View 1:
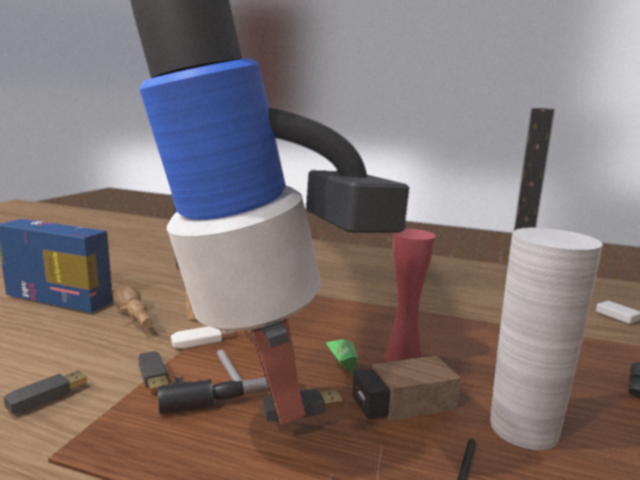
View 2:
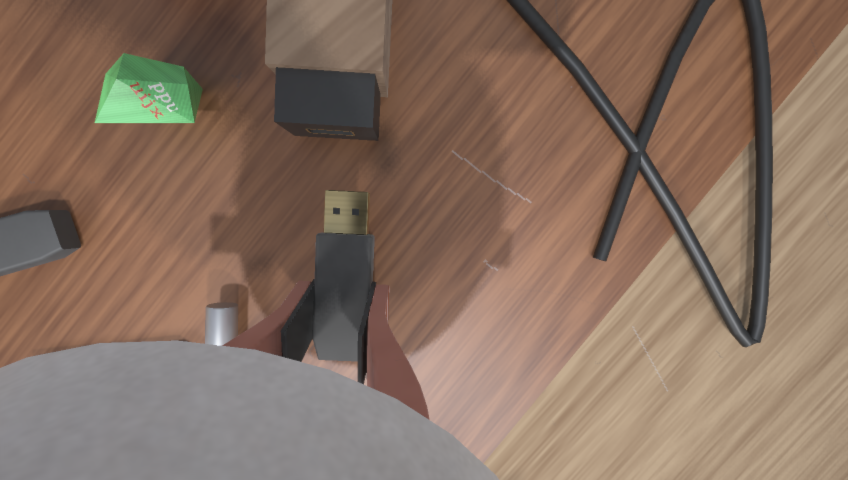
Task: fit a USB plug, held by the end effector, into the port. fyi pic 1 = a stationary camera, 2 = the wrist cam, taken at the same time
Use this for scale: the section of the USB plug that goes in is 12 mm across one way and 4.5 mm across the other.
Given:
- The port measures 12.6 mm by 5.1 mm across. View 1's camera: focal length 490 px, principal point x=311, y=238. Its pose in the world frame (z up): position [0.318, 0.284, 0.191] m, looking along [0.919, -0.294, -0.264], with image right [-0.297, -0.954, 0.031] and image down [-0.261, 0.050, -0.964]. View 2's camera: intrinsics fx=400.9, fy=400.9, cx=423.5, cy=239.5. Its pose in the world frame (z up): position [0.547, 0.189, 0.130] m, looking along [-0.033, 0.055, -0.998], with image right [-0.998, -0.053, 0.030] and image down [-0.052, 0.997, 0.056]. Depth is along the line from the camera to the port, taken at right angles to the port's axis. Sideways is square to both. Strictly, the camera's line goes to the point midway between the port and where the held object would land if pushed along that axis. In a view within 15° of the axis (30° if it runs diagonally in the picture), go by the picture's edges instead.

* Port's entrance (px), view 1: x=360, y=394
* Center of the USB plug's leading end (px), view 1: x=339, y=397
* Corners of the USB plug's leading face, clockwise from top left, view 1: x=336, y=389, x=343, y=400, x=342, y=406, x=336, y=395
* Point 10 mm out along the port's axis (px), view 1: x=346, y=397
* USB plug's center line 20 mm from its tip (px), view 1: x=308, y=402
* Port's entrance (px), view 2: x=330, y=132
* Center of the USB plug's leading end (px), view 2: x=348, y=191
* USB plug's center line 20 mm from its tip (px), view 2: x=345, y=262
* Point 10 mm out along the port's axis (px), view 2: x=329, y=166
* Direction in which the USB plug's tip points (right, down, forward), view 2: [0.05, -1.00, -0.06]
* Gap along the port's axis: 17 mm
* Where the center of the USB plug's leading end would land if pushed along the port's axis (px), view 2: x=350, y=129
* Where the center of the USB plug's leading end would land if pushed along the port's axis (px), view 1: x=365, y=393

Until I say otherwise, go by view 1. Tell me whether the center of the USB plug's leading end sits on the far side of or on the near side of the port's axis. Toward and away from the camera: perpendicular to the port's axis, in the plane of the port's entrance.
Near side

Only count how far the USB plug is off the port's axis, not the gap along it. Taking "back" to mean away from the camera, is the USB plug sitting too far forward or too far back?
too far forward

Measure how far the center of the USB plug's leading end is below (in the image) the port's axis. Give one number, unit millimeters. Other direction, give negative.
0

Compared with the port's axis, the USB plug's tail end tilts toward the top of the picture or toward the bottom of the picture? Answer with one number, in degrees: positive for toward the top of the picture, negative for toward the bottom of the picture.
-0.2

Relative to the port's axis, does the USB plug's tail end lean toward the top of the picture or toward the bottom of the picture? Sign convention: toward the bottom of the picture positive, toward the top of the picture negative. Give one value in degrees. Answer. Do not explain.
0.2

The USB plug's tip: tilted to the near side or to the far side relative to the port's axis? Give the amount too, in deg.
0.1 degrees to the far side

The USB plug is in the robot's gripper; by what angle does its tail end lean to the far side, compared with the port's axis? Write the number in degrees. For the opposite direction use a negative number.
-0.1

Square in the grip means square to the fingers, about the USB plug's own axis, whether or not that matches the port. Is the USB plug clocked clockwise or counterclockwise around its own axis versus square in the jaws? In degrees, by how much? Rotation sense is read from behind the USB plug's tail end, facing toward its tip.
0.0 degrees
